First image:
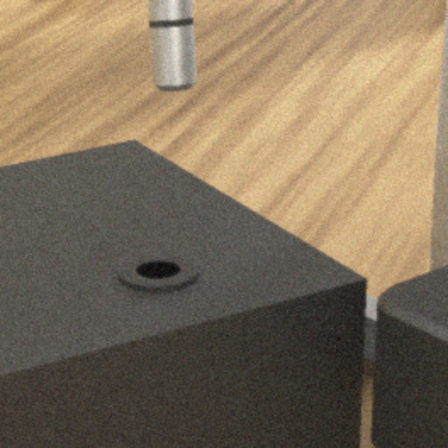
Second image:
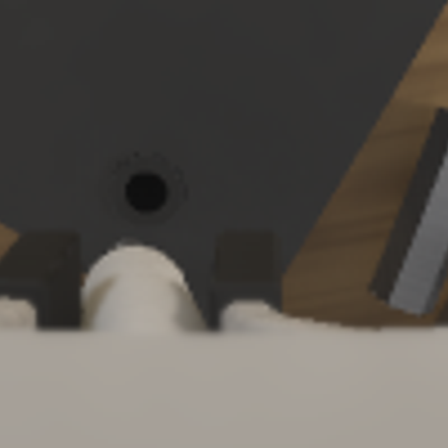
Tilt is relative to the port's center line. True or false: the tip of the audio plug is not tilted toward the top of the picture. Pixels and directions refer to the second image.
True

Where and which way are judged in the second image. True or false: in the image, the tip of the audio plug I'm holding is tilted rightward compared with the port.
False

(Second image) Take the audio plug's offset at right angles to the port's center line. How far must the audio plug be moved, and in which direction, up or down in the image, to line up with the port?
4 mm up
